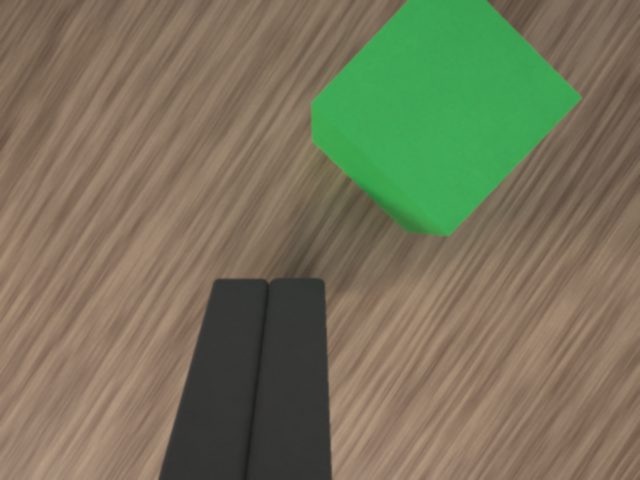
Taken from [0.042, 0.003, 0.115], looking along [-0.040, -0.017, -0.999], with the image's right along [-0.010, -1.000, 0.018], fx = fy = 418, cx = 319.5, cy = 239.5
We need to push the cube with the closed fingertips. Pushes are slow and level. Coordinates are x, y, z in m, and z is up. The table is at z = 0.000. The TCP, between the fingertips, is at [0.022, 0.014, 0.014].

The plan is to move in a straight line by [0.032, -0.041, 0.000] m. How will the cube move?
It slides, and turns counterclockwise by about 45° (seen from above).

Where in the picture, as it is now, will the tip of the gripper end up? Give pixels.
[439, 172]

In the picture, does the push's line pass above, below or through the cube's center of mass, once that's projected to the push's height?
Below it

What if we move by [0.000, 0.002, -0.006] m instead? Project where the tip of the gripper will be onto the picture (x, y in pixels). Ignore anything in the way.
[264, 303]

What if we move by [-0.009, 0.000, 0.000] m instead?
[271, 342]

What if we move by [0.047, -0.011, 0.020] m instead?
[317, 83]
